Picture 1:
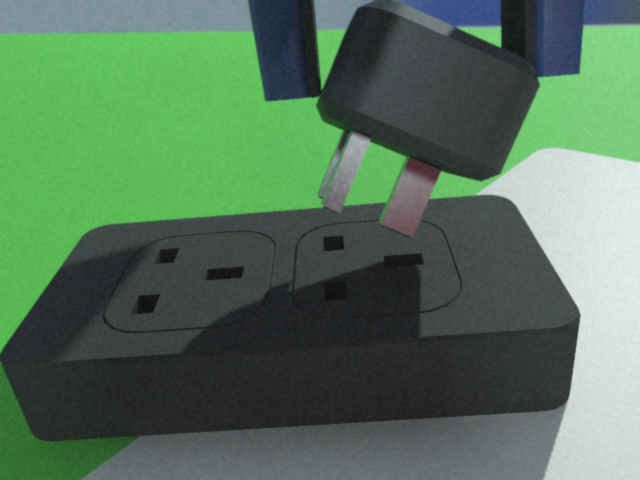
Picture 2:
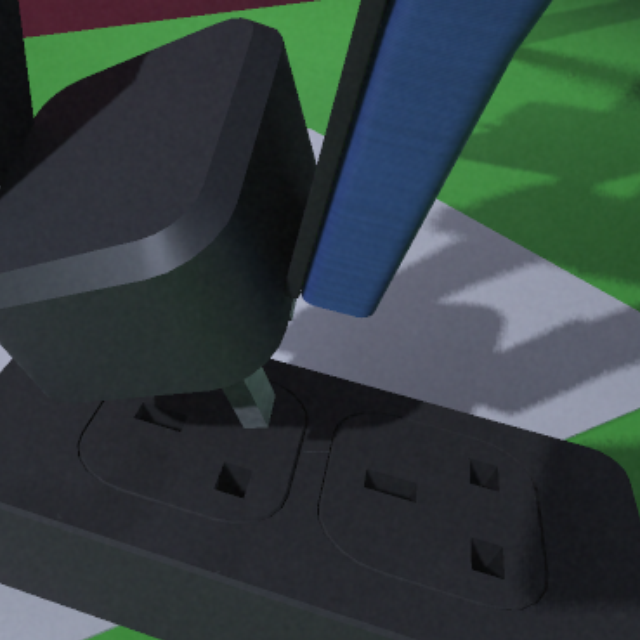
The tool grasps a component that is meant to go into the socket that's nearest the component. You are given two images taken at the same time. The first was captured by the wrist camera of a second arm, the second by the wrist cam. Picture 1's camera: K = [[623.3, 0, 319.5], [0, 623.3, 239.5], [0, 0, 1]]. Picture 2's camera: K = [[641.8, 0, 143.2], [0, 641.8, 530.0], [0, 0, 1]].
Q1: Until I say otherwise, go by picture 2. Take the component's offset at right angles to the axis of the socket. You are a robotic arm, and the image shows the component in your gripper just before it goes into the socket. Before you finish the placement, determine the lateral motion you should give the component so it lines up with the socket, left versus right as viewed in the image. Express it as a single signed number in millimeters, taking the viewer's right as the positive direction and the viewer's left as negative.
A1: -1.6 mm
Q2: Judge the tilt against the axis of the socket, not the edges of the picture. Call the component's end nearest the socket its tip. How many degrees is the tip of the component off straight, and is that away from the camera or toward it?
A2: 18°, away from the camera
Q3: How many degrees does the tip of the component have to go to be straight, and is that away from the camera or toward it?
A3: 18°, toward the camera
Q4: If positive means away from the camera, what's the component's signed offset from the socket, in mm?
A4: +1.9 mm
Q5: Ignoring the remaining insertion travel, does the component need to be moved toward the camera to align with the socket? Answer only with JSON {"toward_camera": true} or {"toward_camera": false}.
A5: {"toward_camera": true}
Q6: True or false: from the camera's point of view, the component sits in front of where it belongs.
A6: False
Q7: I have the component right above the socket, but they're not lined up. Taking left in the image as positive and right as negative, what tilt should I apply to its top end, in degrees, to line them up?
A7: -29°
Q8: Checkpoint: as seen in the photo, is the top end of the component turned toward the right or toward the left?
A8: left
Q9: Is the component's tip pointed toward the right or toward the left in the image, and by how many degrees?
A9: Toward the right, 29°
